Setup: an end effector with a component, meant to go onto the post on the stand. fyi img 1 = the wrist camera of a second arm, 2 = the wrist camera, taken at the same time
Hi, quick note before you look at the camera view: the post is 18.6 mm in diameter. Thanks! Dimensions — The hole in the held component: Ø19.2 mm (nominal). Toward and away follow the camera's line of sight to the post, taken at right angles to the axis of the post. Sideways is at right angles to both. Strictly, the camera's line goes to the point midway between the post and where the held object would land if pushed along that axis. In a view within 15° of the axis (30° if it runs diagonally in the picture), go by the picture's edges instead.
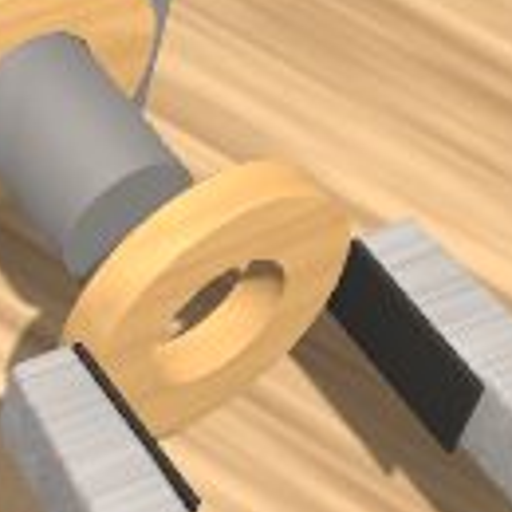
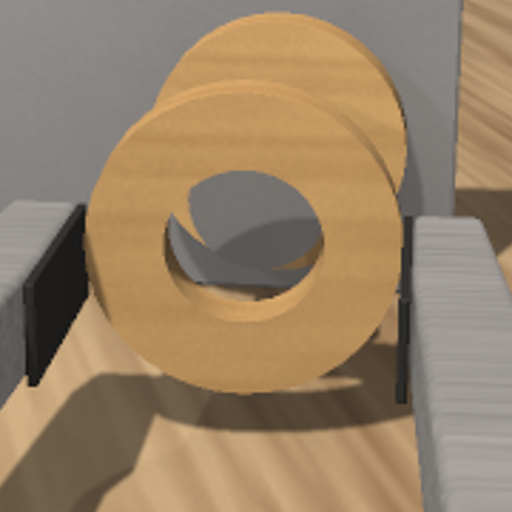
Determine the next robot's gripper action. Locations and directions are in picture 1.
Tilt the component's tail end 3.5° left, pivoting on its leading end. Shift the component 0.8 mm to the far side. Then guide it straight on.
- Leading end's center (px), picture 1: (186, 287)
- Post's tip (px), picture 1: (129, 222)
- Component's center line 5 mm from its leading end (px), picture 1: (211, 314)
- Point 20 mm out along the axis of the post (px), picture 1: (217, 333)
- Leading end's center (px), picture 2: (246, 229)
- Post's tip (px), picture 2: (258, 202)
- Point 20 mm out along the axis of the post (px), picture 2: (240, 257)
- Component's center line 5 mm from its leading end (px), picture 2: (244, 242)
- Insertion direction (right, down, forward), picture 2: [0.05, -0.28, 0.96]
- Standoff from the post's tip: 12.8 mm
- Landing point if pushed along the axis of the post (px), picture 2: (258, 196)
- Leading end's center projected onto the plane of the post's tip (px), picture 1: (130, 217)

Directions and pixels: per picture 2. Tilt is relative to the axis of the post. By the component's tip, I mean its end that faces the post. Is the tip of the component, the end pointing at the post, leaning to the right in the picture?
No

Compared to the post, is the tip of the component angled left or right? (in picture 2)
Left.

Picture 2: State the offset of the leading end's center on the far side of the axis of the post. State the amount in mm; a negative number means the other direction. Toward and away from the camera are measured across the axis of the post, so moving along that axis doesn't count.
-0.9

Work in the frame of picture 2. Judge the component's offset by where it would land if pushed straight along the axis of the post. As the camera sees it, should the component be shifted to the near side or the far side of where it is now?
the far side
